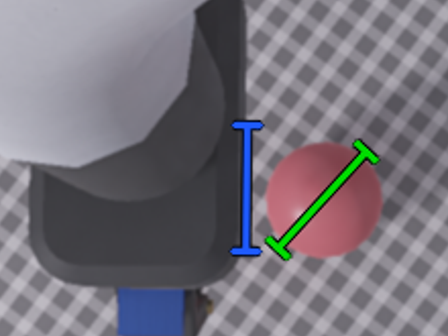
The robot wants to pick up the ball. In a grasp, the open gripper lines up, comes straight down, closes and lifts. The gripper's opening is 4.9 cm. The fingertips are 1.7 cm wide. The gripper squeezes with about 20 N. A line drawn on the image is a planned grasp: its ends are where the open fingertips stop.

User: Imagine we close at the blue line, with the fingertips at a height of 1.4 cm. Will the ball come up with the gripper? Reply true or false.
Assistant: false
